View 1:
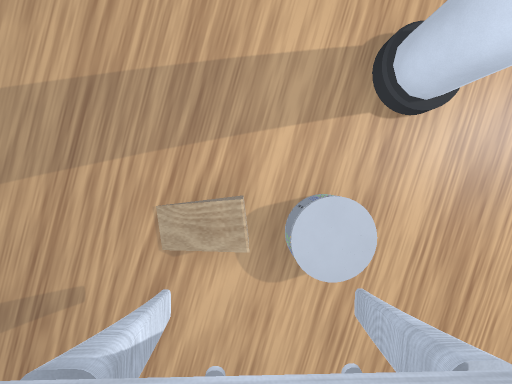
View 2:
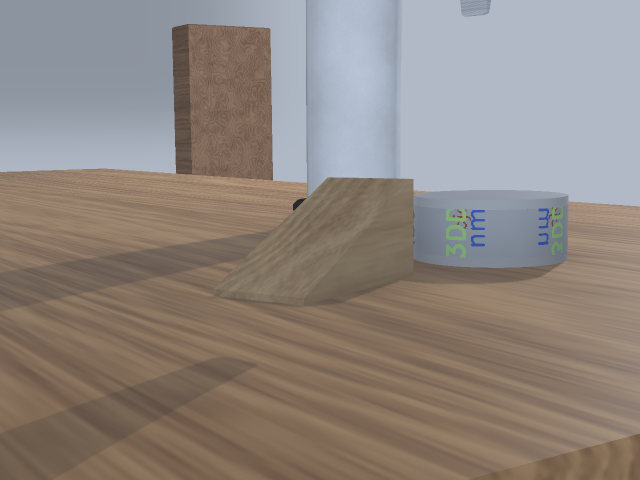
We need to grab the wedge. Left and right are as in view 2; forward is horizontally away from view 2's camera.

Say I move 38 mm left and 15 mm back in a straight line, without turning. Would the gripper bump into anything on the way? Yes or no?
No
